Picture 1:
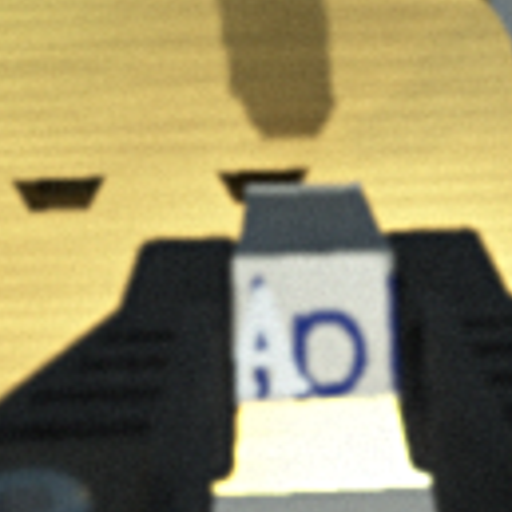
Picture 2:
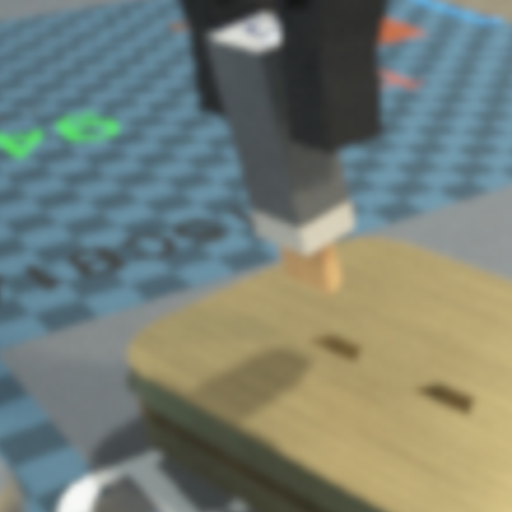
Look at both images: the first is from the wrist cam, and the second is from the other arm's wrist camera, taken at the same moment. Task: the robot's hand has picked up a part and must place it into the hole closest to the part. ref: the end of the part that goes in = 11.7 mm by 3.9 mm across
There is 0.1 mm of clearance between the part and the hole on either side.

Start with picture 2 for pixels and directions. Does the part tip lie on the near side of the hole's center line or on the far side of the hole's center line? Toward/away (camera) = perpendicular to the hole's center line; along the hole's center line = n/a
Far side

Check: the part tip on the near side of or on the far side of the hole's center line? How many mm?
4.2 mm to the far side

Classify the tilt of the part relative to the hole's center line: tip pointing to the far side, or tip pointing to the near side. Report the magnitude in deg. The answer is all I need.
4° to the far side

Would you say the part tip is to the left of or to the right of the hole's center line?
Left

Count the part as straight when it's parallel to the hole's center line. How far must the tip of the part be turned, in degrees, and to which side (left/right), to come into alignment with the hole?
5 degrees, left

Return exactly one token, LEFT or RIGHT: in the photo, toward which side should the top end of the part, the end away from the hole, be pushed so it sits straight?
RIGHT
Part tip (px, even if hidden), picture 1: (303,218)
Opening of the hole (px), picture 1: (263,186)
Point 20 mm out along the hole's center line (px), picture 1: (261,237)
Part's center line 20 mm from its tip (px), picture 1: (308,258)
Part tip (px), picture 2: (317,280)
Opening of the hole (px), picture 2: (338,346)
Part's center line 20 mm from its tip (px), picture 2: (293,174)
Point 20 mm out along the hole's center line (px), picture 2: (326,241)
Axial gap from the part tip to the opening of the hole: 10.9 mm
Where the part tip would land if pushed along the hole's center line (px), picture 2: (324,335)
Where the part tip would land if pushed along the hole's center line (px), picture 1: (301,191)
